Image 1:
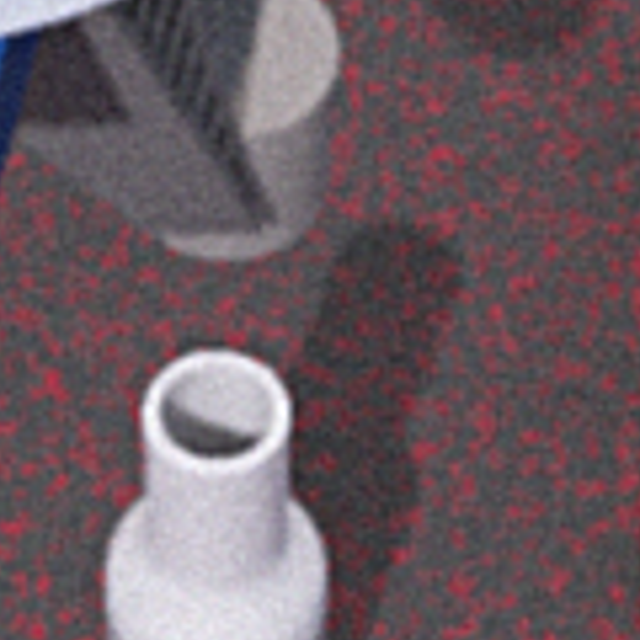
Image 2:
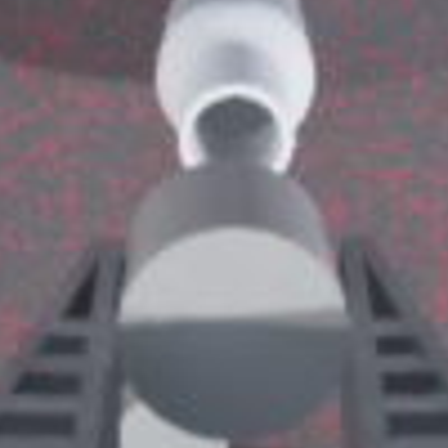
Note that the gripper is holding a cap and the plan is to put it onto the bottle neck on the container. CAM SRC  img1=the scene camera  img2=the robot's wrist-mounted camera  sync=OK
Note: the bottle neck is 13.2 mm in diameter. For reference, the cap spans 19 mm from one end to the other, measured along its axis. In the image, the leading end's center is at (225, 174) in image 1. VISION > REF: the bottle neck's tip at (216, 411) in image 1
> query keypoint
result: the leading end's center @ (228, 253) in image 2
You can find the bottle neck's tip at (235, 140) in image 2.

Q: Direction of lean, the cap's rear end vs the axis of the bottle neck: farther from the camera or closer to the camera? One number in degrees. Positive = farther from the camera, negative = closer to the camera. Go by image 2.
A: -2
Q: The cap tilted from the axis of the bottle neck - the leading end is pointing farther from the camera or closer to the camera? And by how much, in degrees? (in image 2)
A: farther, 2°
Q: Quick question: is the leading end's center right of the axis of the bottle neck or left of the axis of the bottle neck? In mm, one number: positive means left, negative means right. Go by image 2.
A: 1
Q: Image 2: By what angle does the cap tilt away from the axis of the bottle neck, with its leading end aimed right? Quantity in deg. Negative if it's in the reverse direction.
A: -1
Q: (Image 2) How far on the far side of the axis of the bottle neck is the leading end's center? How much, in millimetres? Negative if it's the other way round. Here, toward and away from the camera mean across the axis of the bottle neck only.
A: -1
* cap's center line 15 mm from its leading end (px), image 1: (230, 75)
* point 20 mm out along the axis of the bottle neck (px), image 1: (217, 288)
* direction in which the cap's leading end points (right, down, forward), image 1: [0.00, 0.60, 0.80]
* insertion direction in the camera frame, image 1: [0.03, 0.62, 0.78]
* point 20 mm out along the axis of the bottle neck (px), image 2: (236, 198)
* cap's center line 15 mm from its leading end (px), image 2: (232, 319)
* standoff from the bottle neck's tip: 36 mm
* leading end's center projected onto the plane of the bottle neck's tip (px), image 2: (228, 135)
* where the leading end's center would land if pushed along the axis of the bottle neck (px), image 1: (224, 405)
